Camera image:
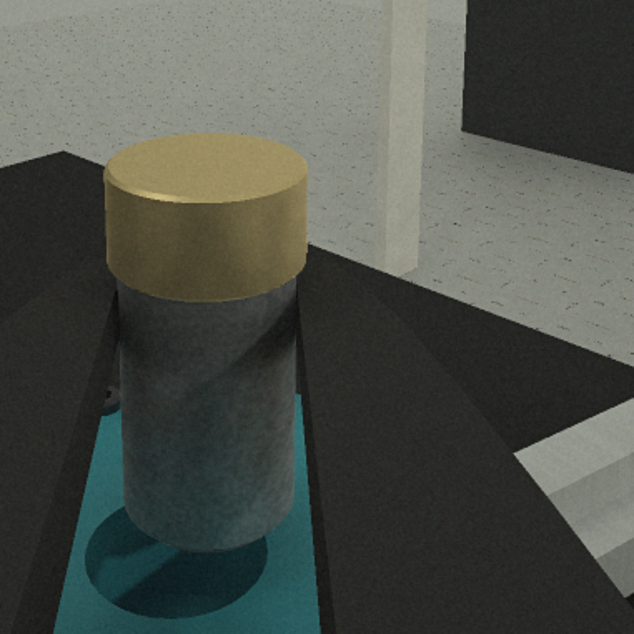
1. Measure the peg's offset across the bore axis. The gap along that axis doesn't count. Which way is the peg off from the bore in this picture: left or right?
right

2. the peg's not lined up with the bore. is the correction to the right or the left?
to the left

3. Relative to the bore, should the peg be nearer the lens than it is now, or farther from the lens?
Nearer

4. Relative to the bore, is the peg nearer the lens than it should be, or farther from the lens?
Farther

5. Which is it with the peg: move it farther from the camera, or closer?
Move it closer to the camera, 4 mm.
